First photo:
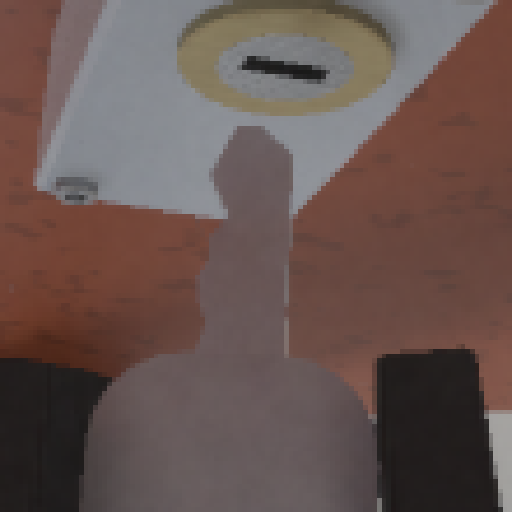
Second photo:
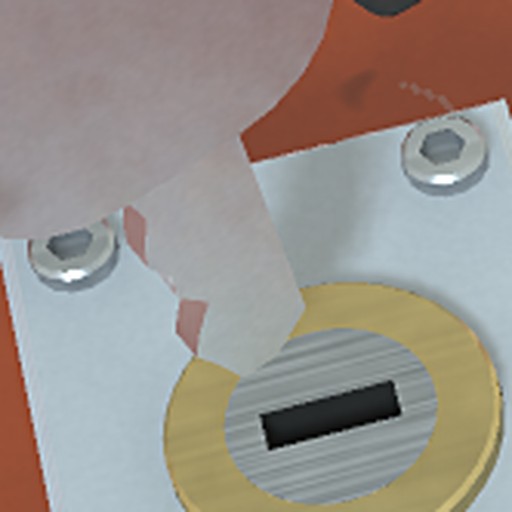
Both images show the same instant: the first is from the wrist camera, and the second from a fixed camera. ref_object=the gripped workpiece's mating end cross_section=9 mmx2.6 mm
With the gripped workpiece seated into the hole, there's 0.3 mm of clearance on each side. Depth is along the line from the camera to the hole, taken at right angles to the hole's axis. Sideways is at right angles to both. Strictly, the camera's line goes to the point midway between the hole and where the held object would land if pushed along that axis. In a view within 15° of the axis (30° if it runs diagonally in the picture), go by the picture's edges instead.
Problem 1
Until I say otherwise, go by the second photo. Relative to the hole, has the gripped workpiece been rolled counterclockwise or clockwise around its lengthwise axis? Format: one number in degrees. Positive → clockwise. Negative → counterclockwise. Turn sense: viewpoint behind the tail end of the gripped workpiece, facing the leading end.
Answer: -22

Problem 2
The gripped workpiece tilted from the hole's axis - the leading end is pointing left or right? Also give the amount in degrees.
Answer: right, 2 degrees

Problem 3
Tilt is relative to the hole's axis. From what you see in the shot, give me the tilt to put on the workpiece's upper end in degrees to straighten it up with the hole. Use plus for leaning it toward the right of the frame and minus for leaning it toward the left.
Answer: 2°

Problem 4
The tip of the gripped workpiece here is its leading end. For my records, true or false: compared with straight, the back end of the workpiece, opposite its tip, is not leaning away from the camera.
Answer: True

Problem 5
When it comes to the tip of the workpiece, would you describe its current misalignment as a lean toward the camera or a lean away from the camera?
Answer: Away
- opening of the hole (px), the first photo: (285, 69)
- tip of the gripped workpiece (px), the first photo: (250, 131)
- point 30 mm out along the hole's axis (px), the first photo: (284, 334)
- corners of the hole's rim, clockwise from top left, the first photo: (247, 54), (331, 69), (320, 82), (238, 68)
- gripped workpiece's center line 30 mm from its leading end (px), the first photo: (234, 416)
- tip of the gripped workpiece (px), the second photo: (249, 354)
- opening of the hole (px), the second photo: (331, 415)
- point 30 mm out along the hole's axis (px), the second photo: (243, 155)
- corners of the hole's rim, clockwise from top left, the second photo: (259, 414), (393, 379), (402, 415), (268, 451)
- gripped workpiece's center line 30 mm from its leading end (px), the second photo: (143, 99)
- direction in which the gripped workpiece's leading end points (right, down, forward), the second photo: [0.04, 0.49, 0.87]
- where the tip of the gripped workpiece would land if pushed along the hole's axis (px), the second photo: (274, 423)
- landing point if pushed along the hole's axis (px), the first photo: (252, 60)

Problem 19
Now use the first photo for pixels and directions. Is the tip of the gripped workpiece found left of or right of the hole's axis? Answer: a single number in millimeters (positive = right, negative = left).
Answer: -4
